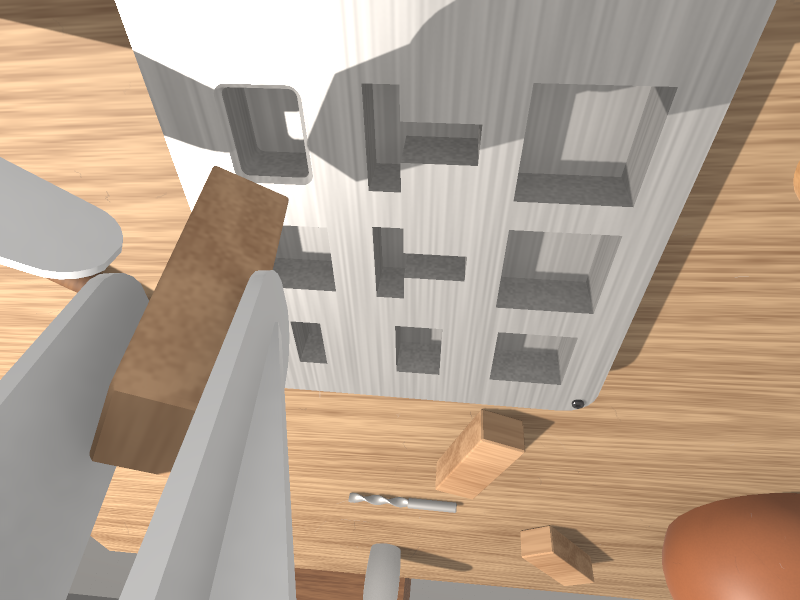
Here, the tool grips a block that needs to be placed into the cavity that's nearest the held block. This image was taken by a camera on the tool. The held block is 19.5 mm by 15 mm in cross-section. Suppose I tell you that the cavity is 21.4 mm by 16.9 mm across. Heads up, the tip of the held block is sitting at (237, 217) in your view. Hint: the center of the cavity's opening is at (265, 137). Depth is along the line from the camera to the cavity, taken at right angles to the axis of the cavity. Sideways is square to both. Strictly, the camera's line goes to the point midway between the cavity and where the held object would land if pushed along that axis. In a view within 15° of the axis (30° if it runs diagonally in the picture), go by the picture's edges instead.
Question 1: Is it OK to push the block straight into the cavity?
No. Swing the block's rear end 6 deg to the left and 5 deg further from the camera, pivoting on its tip. Turn it 31 deg anticlockwise, as seen from its rear end. Shift the block 4 mm to the left and 4 mm nearer to the camera. Then push it straight in.

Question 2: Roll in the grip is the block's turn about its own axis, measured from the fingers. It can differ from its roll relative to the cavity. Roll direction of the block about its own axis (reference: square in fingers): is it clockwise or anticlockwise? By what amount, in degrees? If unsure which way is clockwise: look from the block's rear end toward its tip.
Clockwise, 31 deg

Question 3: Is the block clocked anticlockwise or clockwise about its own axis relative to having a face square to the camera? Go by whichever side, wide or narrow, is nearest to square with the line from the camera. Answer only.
Clockwise

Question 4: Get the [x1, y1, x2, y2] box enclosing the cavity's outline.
[217, 89, 308, 180]

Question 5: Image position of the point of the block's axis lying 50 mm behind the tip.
(161, 435)

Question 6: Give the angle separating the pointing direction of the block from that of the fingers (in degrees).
2 deg

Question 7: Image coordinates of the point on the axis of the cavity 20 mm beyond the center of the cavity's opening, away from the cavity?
(235, 183)

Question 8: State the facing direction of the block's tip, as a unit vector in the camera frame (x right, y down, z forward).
[-0.03, -0.69, 0.72]

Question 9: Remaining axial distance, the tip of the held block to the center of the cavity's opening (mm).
23 mm

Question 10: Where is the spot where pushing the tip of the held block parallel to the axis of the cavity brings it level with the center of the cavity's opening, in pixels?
(271, 160)

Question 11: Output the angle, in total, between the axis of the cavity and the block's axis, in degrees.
8 deg
